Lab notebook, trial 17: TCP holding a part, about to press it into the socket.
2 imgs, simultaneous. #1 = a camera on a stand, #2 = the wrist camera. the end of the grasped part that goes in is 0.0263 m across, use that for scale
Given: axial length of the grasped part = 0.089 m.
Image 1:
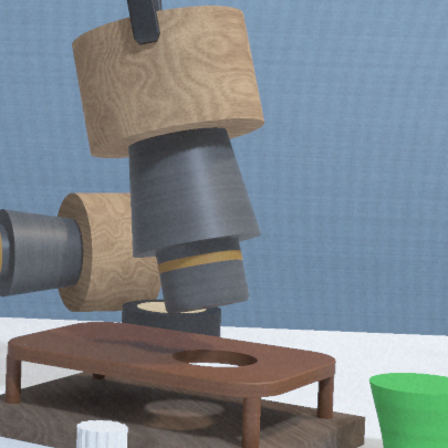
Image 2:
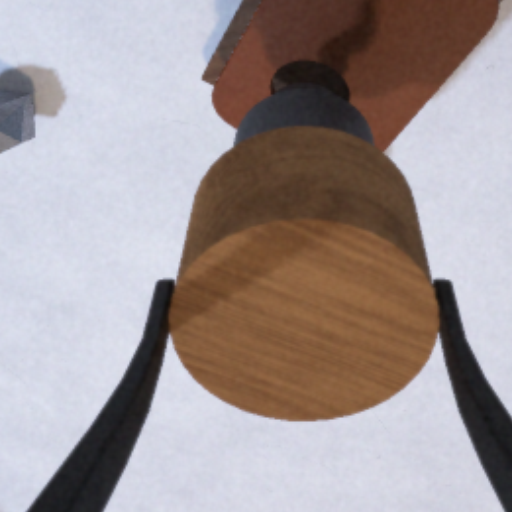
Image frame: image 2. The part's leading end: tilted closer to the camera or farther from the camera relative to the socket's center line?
Farther
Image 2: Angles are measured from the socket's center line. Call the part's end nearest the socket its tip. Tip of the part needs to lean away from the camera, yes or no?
No
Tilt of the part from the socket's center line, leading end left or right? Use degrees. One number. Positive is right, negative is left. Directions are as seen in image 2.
-7
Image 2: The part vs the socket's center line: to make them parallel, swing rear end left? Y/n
Yes
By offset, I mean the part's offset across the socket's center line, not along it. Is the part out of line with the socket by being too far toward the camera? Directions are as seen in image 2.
Yes
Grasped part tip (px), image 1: [208, 307]
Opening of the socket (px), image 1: [214, 358]
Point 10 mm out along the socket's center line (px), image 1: [215, 325]
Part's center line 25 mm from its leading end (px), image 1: [193, 227]
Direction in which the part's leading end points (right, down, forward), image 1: [0.17, 0.97, -0.18]
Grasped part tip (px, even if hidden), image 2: [304, 118]
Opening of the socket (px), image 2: [309, 92]
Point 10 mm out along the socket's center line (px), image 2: [304, 112]
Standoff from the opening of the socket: 16 mm
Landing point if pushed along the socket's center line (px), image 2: [312, 87]
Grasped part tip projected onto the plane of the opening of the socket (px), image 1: [206, 356]
